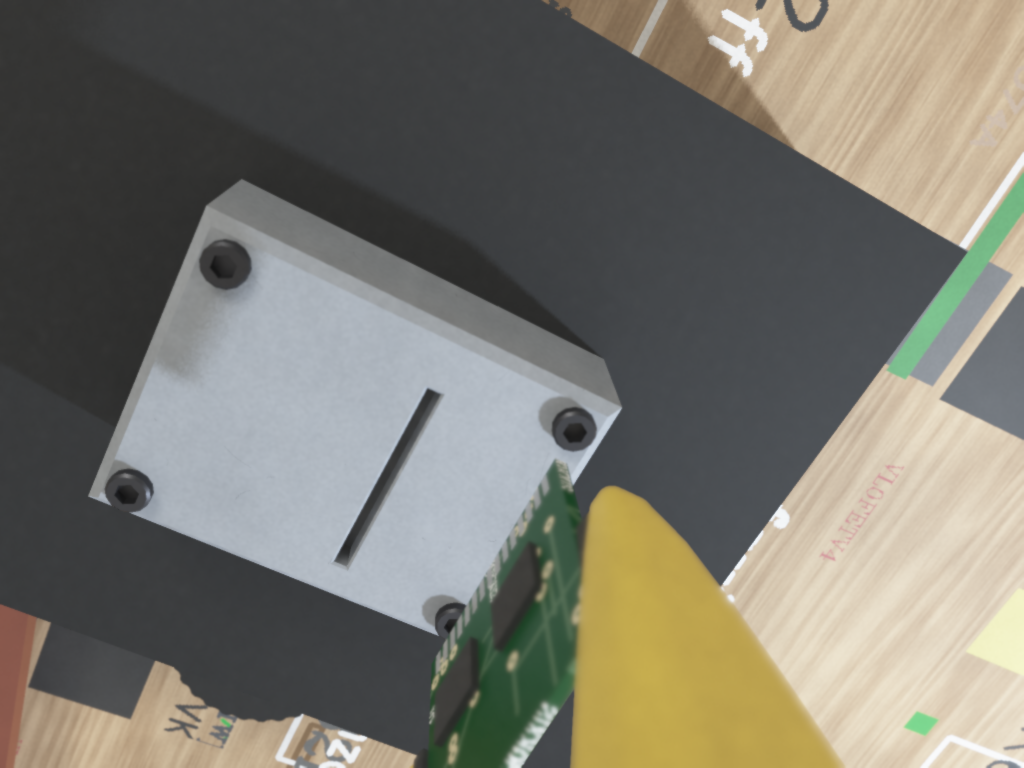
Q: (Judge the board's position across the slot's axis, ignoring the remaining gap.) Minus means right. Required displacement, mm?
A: 16 mm
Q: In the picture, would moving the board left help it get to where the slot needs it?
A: Yes
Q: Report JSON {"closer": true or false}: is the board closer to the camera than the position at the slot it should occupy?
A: {"closer": true}
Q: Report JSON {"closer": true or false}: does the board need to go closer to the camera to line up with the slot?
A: {"closer": false}
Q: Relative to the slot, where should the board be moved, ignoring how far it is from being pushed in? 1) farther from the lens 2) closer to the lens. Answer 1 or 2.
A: 1
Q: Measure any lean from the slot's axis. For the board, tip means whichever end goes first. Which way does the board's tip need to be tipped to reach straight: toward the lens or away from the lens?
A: Toward the lens, by 2°.
